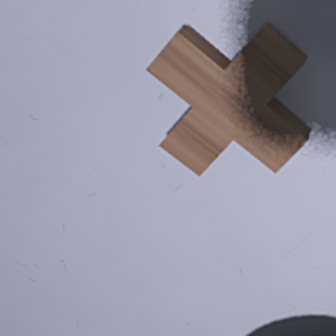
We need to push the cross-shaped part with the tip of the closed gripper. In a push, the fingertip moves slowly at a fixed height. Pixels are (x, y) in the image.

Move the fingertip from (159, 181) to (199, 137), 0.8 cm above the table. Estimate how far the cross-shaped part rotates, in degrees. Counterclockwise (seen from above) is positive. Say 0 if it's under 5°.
0
